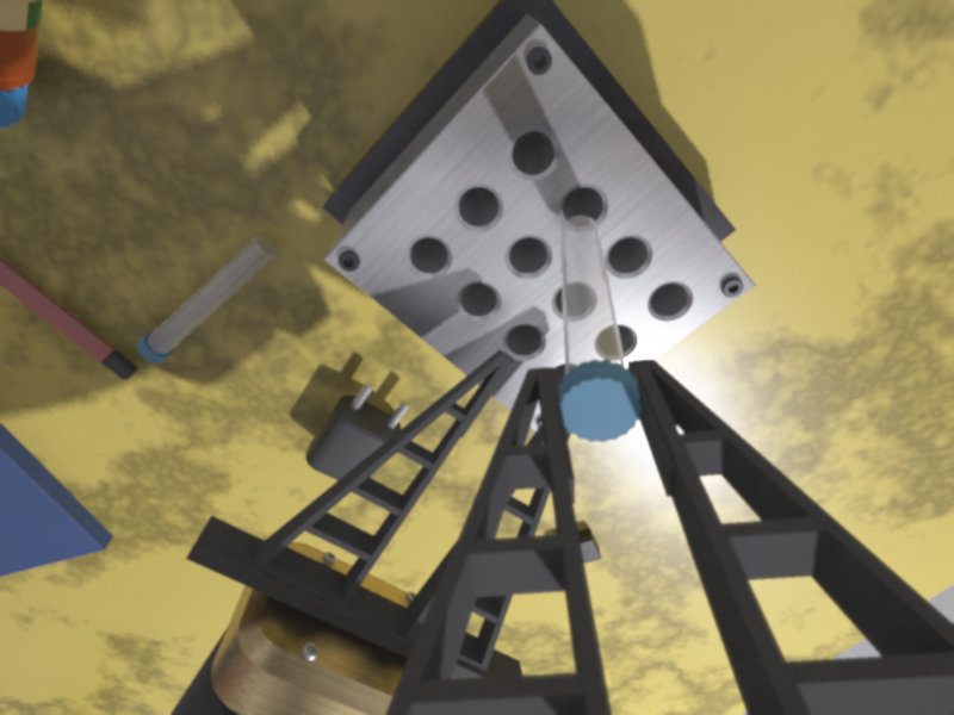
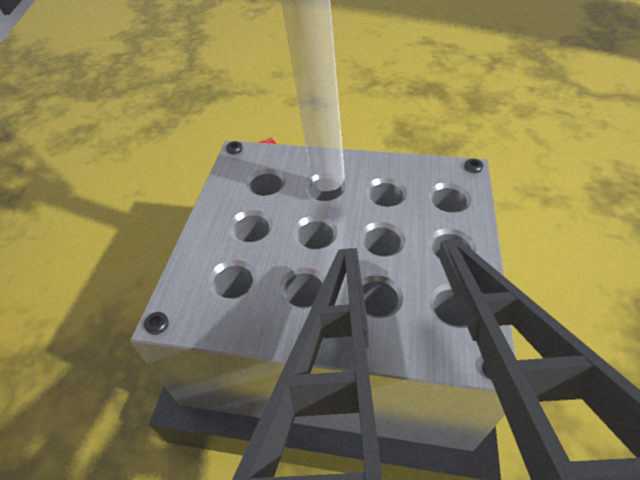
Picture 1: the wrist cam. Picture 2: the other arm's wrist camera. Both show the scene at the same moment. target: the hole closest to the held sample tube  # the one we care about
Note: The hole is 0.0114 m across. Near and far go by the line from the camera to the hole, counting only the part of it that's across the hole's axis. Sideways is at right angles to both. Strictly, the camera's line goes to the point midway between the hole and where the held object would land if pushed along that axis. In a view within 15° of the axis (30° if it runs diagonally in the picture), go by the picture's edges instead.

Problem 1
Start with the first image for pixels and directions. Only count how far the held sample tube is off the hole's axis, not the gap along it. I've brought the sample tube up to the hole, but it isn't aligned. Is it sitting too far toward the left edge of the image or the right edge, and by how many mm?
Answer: The left edge, 3.5 mm
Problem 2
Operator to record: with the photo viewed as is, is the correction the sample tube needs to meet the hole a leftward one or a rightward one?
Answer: Rightward
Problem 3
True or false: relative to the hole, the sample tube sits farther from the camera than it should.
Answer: True
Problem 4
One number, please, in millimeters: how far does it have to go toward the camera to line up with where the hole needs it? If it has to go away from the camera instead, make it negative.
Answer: +3.1 mm
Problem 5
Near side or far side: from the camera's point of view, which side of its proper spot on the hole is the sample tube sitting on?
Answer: Far side
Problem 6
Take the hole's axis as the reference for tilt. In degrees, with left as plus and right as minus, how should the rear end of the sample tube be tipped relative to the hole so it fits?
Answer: -5.2°
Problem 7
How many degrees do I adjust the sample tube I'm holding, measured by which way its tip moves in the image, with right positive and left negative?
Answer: -5.2°
